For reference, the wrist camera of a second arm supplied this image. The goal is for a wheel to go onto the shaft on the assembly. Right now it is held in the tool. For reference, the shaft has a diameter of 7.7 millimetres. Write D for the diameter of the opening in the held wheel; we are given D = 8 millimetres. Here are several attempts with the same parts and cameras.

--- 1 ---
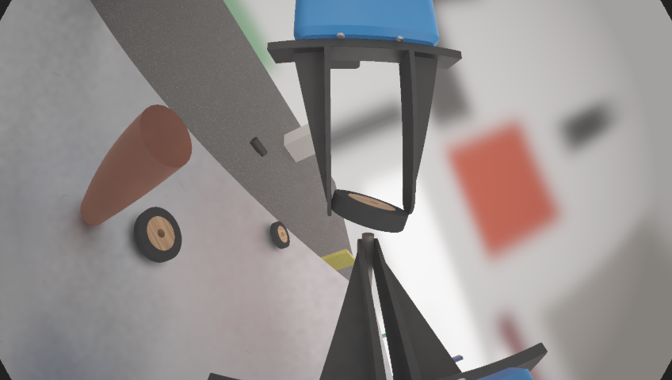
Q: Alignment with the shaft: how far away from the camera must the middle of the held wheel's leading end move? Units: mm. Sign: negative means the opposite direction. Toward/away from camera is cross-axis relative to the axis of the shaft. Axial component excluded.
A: -3.7
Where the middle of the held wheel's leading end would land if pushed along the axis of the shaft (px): (366, 232)

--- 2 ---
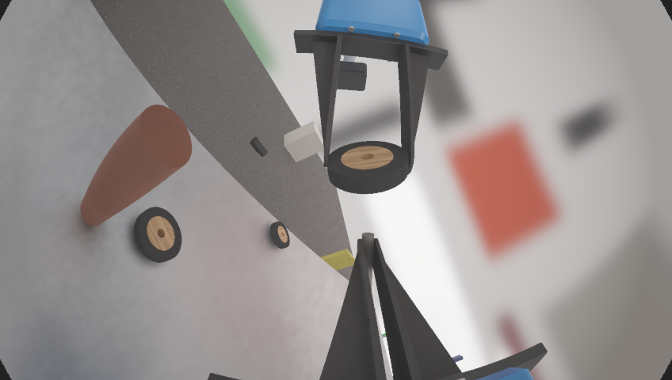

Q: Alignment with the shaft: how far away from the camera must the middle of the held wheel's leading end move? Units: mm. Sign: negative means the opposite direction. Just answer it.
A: -3.7

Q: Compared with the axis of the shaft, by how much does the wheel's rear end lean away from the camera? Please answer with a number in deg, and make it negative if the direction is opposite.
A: -26
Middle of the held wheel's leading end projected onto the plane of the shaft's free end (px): (367, 232)

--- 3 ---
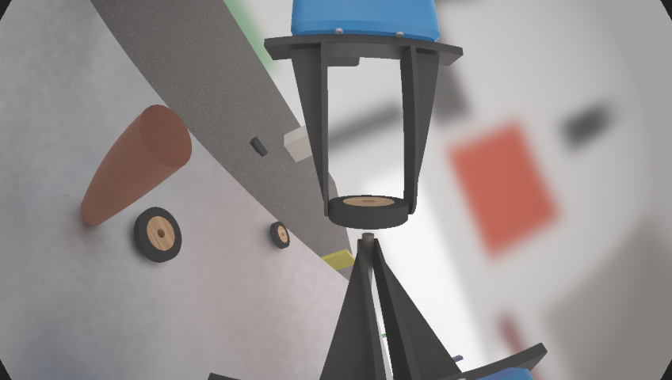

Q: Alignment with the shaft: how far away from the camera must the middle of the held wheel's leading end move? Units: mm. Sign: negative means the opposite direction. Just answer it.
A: 0.0

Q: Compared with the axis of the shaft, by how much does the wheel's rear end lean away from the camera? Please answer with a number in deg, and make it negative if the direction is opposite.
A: 0
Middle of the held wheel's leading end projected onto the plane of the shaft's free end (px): (367, 234)

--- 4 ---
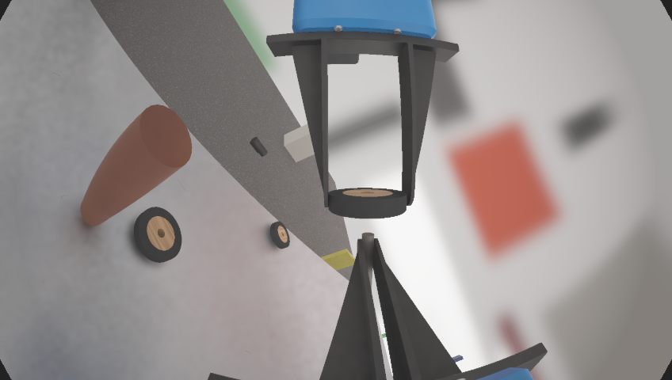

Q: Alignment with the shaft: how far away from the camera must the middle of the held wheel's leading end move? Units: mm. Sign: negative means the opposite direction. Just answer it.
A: -4.0

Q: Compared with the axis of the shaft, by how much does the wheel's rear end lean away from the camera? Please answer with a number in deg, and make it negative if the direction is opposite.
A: 0
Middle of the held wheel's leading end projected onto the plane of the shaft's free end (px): (366, 232)
